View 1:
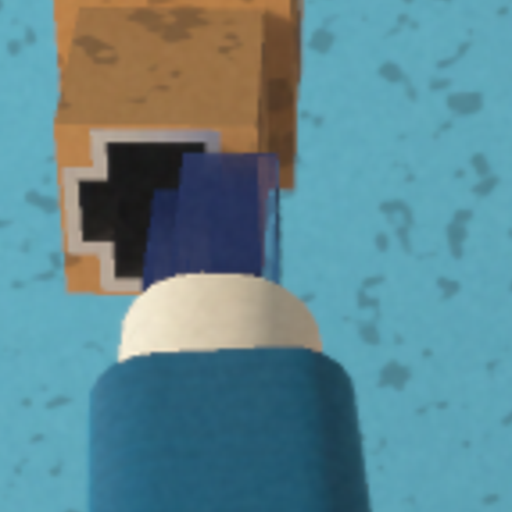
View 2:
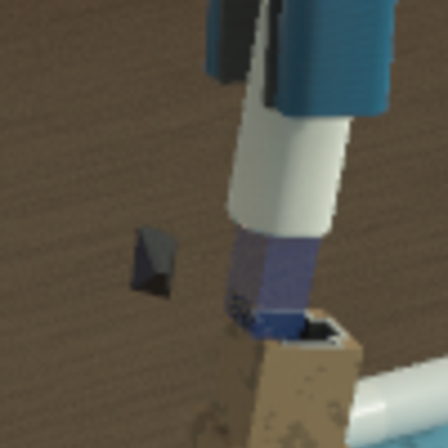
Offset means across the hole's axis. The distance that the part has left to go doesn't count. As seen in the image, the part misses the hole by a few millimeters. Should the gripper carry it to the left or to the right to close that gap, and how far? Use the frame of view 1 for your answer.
To the left, 5 mm
